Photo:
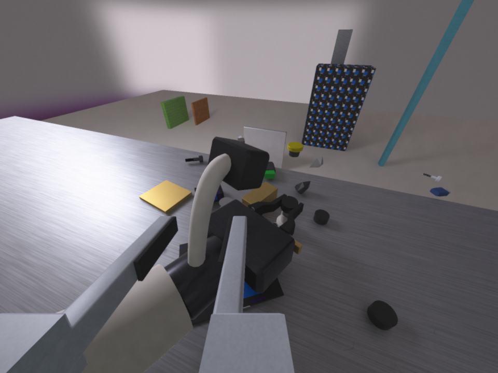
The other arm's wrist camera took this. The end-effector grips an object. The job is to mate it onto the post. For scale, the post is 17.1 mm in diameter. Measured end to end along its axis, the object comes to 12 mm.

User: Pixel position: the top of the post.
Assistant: (287, 213)

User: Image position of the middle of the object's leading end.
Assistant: (288, 207)

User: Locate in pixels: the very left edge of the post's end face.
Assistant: (281, 212)

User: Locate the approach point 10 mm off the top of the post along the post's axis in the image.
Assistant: (288, 208)

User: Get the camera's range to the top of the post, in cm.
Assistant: 25.3 cm

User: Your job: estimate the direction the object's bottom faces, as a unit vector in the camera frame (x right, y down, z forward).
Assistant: [-0.03, 0.73, 0.68]

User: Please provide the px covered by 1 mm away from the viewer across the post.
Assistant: 0.5

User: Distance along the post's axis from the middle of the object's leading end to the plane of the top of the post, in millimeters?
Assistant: 10.0 mm

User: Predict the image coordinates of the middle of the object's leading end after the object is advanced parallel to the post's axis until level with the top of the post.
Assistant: (287, 212)
